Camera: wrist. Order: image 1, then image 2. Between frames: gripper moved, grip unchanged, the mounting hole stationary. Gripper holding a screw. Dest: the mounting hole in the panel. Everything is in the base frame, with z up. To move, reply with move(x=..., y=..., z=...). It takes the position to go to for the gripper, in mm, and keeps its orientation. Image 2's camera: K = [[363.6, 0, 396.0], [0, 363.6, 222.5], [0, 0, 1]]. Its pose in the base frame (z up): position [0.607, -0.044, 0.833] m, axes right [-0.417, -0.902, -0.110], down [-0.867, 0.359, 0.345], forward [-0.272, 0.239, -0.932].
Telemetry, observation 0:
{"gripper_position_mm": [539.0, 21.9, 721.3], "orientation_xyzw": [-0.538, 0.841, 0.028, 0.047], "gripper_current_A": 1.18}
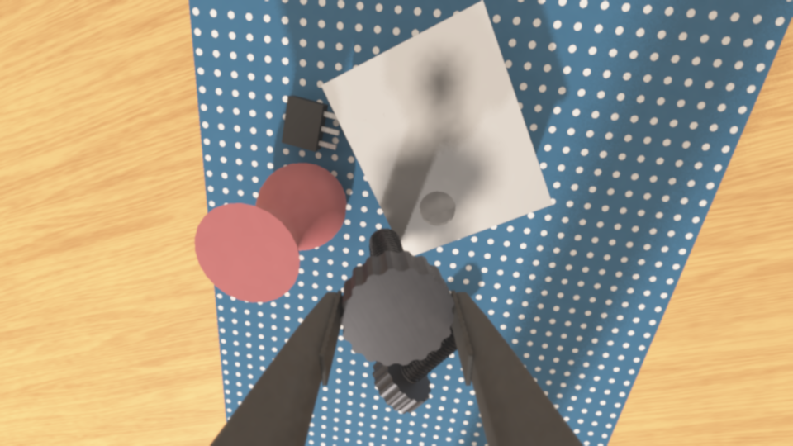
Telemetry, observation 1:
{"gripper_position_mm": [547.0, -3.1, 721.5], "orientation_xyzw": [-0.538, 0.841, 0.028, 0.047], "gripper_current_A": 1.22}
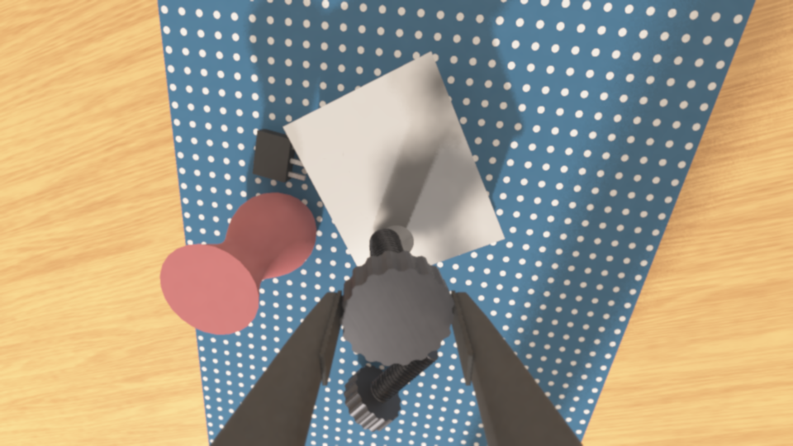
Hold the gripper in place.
move(x=547.0, y=-3.1, z=721.5)
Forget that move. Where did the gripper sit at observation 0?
[539.0, 21.9, 721.3]
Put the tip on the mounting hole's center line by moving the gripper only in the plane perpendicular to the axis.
move(x=544.1, y=-7.9, z=721.5)
